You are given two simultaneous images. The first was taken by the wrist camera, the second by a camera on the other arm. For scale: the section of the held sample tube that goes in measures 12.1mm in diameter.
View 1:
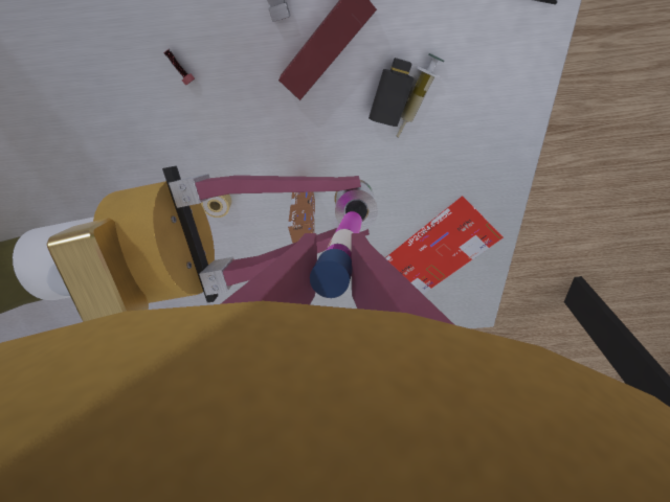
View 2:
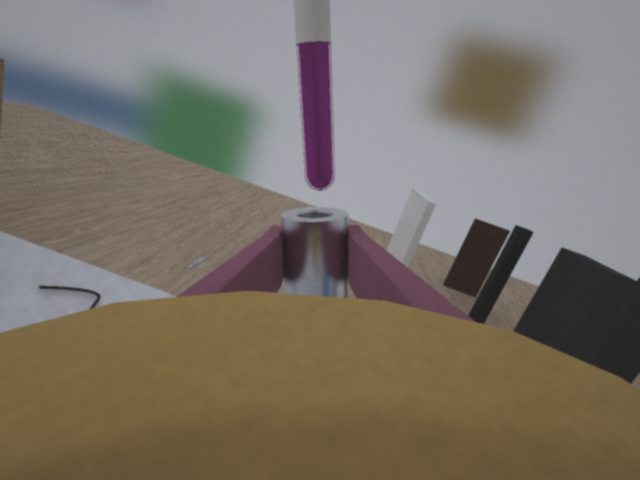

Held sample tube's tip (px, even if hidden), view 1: (352, 219)
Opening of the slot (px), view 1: (356, 211)
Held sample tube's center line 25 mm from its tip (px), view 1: (349, 228)
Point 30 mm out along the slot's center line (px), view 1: (358, 221)
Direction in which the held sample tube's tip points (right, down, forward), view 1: [0.13, -0.29, 0.95]
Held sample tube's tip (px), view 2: (320, 190)
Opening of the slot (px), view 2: (314, 213)
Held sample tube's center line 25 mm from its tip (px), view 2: (317, 124)
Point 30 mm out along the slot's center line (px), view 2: (313, 139)
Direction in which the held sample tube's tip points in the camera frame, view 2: [0.05, 0.92, 0.38]
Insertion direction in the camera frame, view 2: [0.01, 0.96, 0.29]
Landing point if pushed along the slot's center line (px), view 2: (320, 215)
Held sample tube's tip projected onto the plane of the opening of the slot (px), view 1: (352, 216)
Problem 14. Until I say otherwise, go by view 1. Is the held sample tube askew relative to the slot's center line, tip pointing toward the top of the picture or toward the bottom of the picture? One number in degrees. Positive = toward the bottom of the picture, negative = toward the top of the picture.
+1
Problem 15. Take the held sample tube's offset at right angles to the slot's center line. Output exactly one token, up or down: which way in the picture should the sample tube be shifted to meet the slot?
up
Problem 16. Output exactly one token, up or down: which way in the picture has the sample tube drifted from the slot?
down
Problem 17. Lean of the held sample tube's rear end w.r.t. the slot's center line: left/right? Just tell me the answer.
Left
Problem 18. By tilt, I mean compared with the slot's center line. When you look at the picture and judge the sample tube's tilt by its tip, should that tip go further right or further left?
The tip should go further left.
